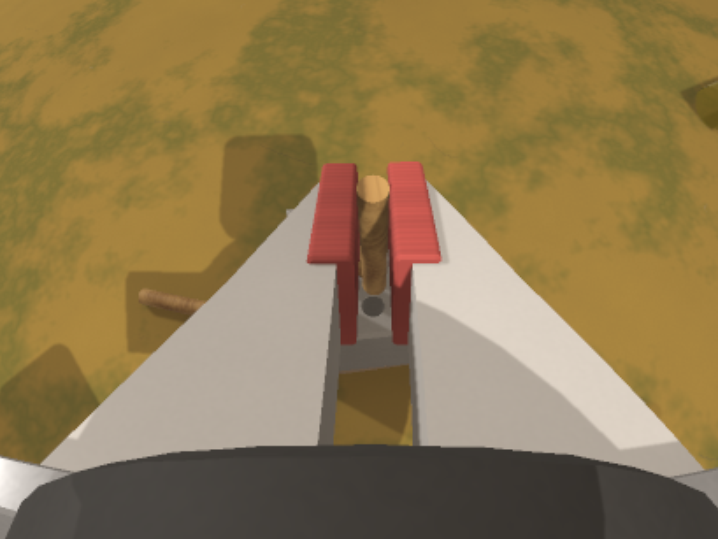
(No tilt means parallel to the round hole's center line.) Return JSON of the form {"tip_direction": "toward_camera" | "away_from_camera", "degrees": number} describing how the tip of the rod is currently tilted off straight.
{"tip_direction": "away_from_camera", "degrees": 5}
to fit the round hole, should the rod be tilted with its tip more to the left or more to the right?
left
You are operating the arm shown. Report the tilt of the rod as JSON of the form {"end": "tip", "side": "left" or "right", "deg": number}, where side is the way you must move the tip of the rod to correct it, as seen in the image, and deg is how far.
{"end": "tip", "side": "left", "deg": 4}
